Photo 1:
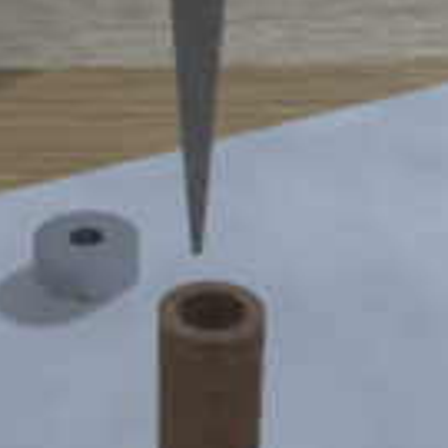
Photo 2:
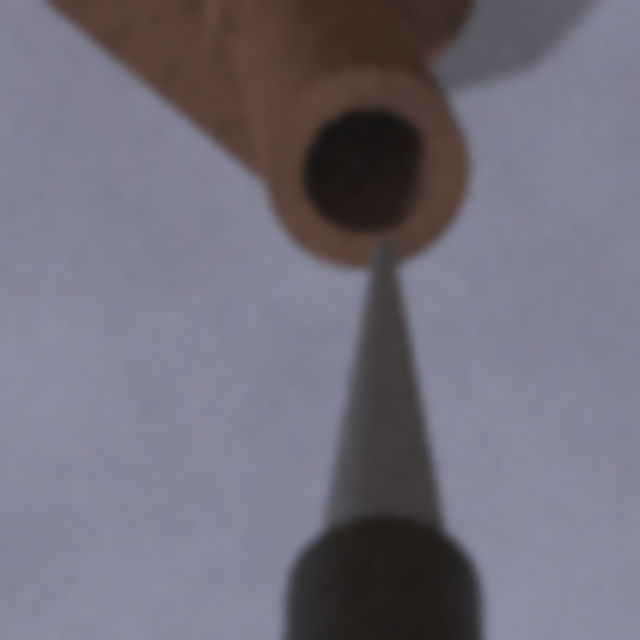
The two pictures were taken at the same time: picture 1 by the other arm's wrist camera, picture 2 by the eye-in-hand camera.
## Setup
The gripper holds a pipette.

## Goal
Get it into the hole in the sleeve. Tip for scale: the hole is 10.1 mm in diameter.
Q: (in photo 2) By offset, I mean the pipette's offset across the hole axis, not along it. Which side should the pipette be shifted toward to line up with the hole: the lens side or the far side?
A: the lens side

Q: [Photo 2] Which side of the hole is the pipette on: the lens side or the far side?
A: the far side

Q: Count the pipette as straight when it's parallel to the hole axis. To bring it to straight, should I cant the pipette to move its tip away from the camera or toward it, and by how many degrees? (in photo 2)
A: Tip away from the camera, 7°

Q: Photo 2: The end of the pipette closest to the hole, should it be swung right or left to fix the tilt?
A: It should be swung left.

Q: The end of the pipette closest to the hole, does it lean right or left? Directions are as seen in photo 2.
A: It leans right.

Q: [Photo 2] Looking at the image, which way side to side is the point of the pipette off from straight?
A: Right
